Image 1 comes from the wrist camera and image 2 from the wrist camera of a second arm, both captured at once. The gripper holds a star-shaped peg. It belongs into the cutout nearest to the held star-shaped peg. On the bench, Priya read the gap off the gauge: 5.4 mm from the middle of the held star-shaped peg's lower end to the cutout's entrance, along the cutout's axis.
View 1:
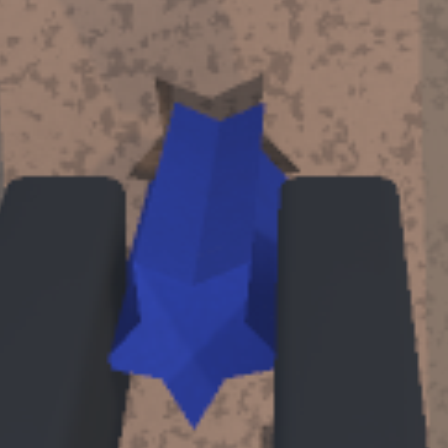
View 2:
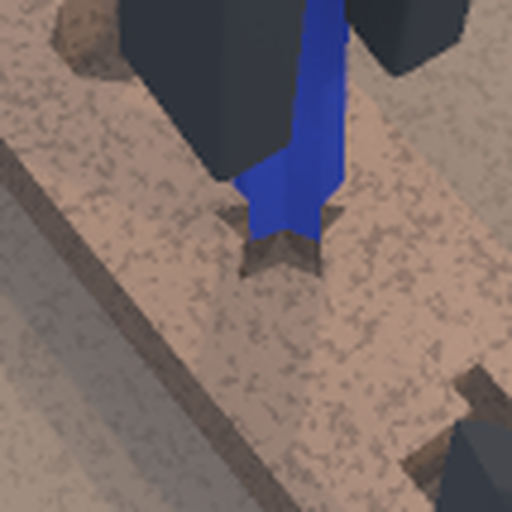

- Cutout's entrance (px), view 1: (212, 147)
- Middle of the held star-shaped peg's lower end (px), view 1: (220, 161)
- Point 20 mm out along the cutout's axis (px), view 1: (201, 206)
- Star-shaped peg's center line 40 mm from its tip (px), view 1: (198, 301)
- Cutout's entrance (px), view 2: (281, 228)
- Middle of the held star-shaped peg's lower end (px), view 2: (286, 200)
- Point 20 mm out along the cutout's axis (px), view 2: (278, 134)
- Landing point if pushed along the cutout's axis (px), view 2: (287, 224)
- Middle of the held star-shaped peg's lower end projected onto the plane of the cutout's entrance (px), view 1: (222, 146)

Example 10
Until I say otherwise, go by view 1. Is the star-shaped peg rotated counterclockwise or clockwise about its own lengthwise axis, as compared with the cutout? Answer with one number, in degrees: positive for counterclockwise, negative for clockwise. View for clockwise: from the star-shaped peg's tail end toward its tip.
-2

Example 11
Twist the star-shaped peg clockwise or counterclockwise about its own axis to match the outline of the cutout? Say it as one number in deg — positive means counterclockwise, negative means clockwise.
+2

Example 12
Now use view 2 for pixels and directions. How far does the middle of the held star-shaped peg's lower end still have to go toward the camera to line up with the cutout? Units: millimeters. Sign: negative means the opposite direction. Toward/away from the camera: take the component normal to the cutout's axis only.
+0.6

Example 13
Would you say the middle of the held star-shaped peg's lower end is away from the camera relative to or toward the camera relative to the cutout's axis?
Away
